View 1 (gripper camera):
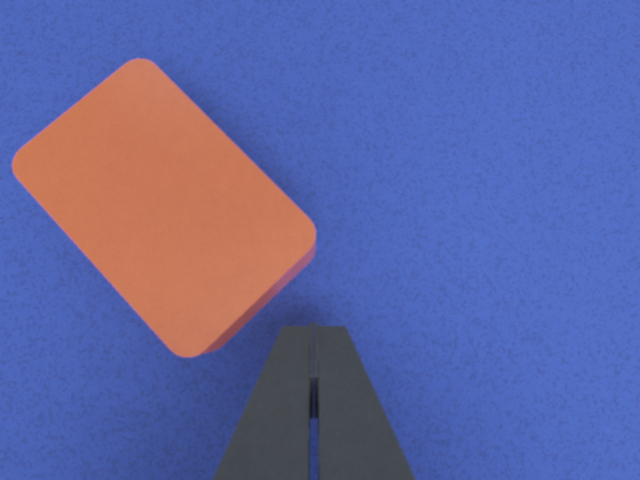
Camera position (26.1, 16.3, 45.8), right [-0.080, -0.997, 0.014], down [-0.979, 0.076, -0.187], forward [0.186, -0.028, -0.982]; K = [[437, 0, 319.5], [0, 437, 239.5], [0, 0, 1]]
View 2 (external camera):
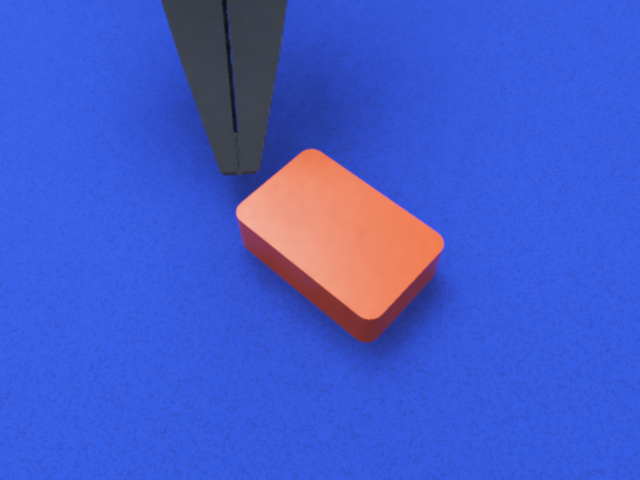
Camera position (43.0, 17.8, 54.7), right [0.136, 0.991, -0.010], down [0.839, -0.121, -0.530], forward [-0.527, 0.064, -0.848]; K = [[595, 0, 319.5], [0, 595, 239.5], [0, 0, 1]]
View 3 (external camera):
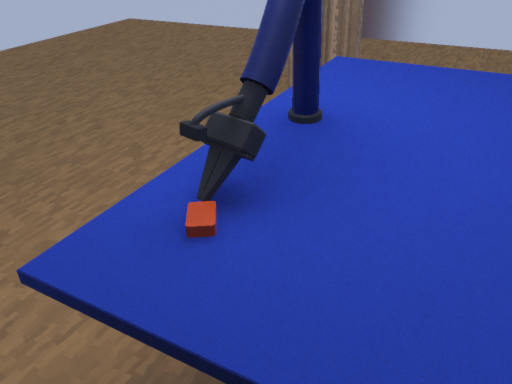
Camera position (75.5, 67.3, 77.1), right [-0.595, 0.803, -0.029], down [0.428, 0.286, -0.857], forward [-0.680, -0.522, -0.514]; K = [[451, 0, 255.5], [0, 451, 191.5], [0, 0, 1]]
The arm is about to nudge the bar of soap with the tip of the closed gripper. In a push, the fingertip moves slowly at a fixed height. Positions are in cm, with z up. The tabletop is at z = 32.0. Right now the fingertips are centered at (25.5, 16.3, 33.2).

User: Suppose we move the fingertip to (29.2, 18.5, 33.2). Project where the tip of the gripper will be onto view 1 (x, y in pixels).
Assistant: (229, 223)

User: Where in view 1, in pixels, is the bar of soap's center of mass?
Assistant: (175, 208)

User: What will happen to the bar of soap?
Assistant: It slides, and turns counterclockwise by about 10° (seen from above).

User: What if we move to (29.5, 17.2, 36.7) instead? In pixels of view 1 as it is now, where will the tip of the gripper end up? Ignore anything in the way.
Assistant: (260, 168)

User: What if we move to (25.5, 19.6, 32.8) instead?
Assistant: (201, 351)

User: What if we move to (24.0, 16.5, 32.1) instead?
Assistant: (313, 395)

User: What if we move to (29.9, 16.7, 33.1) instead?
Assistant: (290, 195)
